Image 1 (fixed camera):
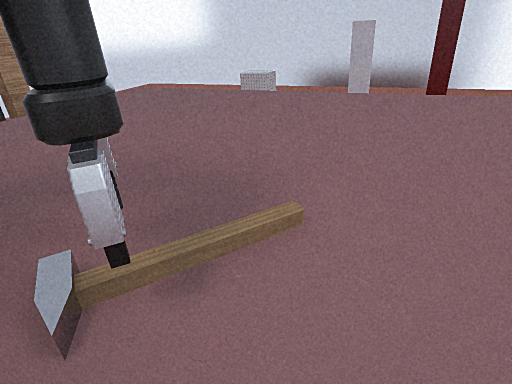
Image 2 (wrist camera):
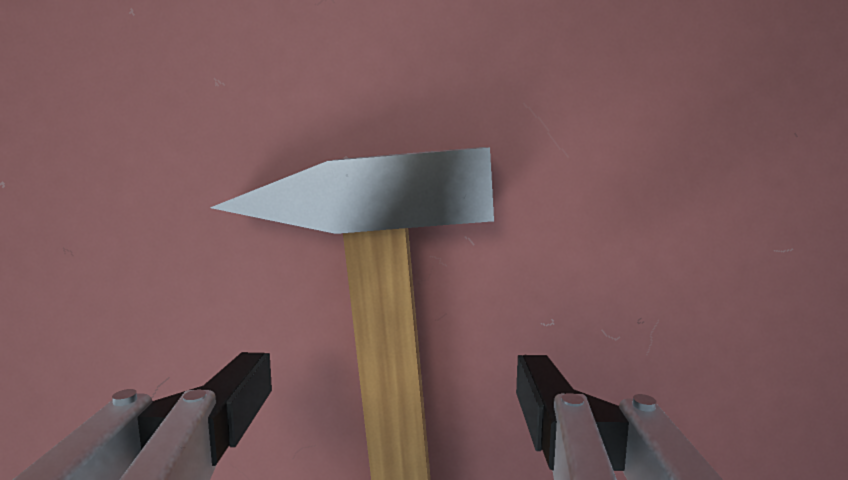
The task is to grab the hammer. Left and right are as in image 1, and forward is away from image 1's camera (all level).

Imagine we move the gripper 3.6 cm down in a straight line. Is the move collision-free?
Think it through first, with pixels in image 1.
Path of the gripper's tip: [117, 231] to [130, 270]
Height above the table: 4.3 cm to 0.7 cm
Nothing is in the way.
Answer: Yes.
